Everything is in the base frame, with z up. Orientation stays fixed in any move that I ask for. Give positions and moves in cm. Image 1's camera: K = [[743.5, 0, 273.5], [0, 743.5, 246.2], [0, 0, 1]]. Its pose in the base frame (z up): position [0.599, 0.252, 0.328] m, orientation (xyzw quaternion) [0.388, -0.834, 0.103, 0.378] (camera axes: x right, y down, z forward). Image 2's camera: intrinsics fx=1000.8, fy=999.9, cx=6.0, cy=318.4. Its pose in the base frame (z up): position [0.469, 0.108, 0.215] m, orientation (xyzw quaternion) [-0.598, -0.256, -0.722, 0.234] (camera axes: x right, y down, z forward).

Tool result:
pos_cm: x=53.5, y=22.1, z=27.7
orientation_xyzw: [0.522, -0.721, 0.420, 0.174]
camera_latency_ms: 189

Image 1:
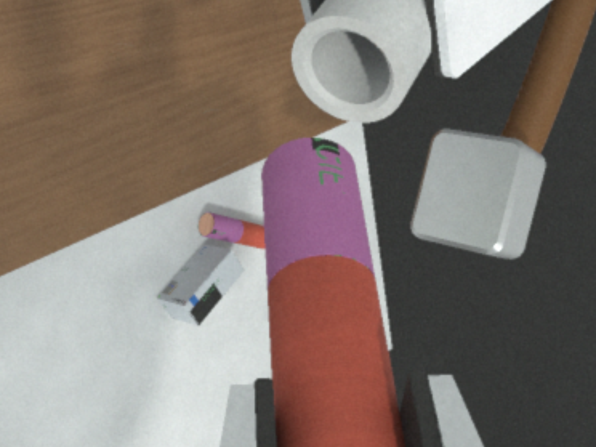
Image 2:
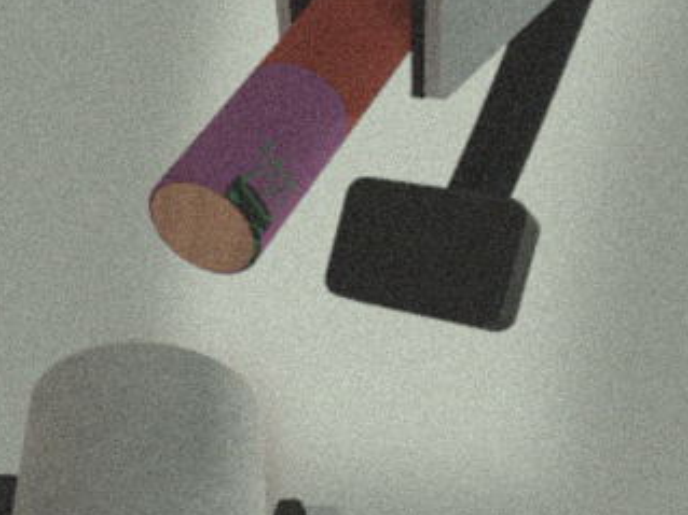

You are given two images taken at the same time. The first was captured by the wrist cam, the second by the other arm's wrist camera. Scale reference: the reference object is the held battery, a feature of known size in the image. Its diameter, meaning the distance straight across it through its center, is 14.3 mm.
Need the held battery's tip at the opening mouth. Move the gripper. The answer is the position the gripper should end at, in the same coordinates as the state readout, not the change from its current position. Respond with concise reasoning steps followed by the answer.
Now at x=53.5, y=22.1, z=27.7
Move by x=0.1, y=-2.7, z=-1.0
x: 53.5 + 0.1 = 53.6
y: 22.1 - 2.7 = 19.4
z: 27.7 - 1.0 = 26.7
Final answer: x=53.6, y=19.4, z=26.7
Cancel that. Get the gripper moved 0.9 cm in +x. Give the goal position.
x=54.4, y=22.1, z=27.7
